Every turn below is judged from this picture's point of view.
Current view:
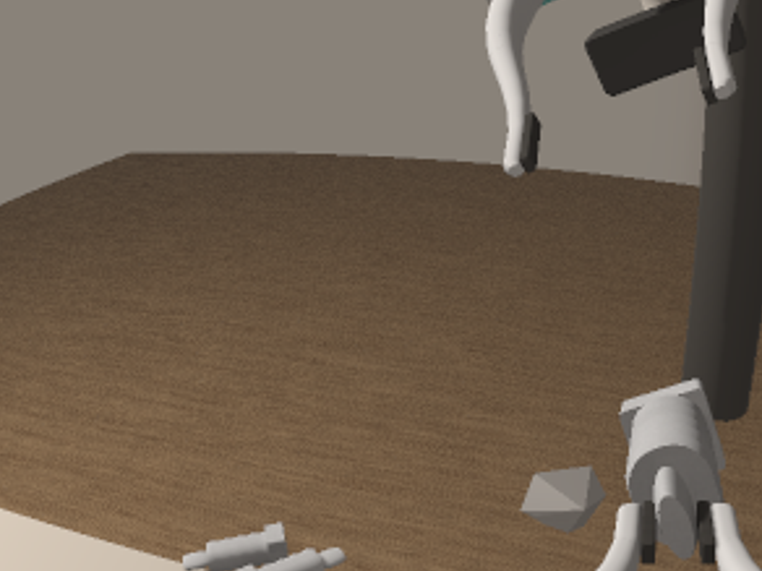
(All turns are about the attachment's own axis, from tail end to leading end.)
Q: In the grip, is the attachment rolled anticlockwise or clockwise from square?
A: anticlockwise
